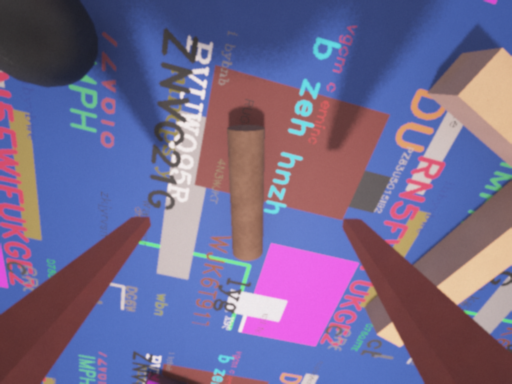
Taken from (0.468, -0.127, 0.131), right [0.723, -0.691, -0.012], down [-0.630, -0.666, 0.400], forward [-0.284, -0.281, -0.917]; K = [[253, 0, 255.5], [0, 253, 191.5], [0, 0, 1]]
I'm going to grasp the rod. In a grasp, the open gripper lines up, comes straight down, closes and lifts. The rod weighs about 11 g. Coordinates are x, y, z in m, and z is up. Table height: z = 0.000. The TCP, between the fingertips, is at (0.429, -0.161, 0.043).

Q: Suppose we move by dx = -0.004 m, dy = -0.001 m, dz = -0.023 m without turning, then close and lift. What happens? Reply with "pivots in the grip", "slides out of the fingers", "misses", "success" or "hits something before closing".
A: misses
